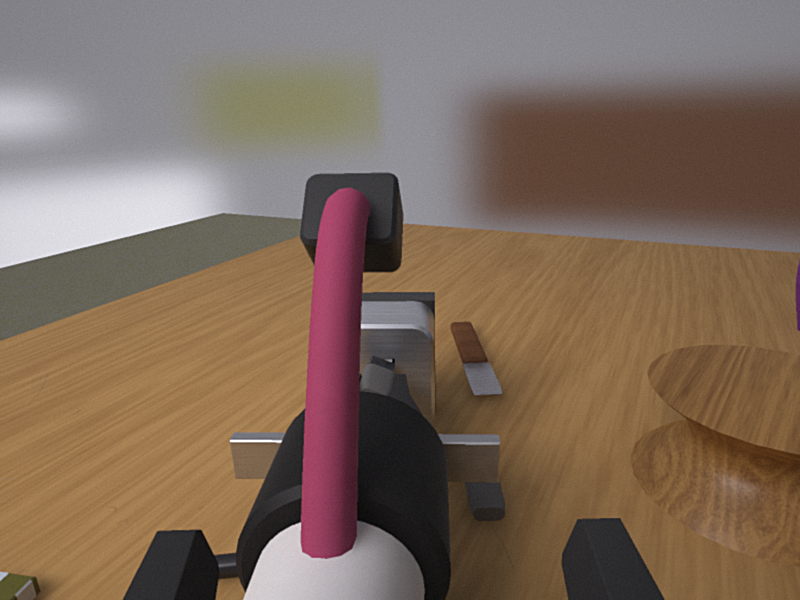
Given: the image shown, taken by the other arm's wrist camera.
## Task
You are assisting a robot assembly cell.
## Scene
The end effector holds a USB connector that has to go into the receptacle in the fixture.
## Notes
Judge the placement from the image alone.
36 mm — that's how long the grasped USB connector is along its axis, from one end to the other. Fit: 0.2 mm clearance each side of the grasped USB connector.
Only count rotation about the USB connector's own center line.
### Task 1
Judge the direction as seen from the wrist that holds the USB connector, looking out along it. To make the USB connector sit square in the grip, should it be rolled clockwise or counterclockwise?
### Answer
counterclockwise
